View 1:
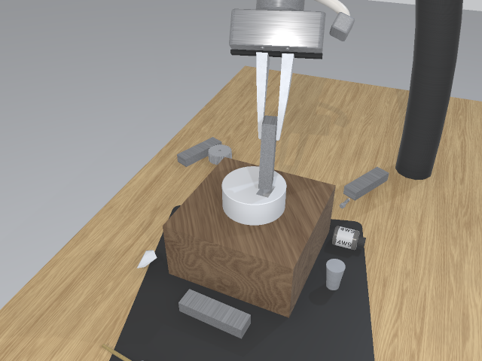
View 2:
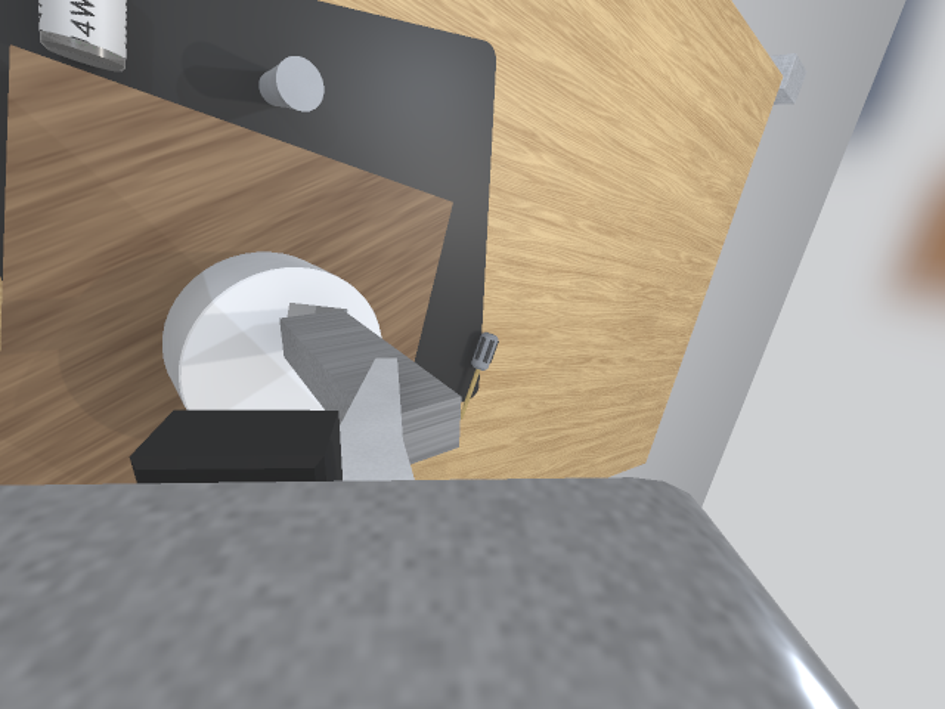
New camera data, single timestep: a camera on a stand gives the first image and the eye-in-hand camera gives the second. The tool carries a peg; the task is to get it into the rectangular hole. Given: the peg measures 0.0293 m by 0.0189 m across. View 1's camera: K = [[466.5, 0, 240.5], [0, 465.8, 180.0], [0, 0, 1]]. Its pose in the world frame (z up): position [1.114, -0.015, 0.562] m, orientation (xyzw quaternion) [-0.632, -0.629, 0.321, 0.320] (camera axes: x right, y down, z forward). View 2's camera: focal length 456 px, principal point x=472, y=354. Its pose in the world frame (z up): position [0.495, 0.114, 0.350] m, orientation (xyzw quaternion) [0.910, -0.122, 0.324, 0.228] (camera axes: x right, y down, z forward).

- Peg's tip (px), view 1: x=265, y=184
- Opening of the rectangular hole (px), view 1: x=265, y=190
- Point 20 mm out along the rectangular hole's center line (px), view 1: x=266, y=179
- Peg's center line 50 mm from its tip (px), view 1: x=267, y=154
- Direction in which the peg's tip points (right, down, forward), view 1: [-0.03, 0.86, 0.51]
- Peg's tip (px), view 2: x=314, y=332
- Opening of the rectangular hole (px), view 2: x=316, y=325
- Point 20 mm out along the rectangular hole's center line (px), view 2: x=334, y=337
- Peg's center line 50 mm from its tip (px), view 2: x=353, y=371
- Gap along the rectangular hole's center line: 7.9 mm
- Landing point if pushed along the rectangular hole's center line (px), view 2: x=307, y=328
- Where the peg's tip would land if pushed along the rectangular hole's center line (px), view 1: x=265, y=188

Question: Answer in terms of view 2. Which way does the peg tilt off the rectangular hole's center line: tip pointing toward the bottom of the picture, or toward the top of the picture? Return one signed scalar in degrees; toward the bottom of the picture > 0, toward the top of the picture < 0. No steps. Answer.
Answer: 1

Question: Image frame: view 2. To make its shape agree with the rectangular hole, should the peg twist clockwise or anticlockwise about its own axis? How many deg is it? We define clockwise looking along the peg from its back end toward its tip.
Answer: Clockwise, 15 deg

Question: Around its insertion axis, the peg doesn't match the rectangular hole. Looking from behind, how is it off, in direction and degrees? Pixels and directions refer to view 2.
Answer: Counter-clockwise by 15°

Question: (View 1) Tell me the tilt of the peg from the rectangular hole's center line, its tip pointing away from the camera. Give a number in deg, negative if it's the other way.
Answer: -5

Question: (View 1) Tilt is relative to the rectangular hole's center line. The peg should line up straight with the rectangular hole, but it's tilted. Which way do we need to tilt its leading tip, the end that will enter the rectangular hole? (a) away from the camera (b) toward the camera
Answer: a

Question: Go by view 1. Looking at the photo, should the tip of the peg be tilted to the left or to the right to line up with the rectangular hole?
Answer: To the right.
